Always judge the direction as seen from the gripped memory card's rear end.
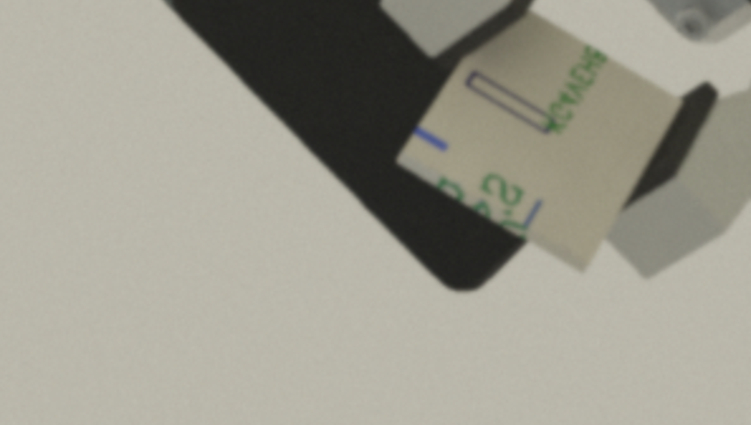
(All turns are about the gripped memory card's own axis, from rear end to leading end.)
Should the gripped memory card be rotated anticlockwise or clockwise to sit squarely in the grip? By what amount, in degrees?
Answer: 20° anticlockwise

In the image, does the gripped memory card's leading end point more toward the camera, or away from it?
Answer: toward

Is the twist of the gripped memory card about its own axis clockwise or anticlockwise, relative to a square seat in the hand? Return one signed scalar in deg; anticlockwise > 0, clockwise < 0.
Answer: -20
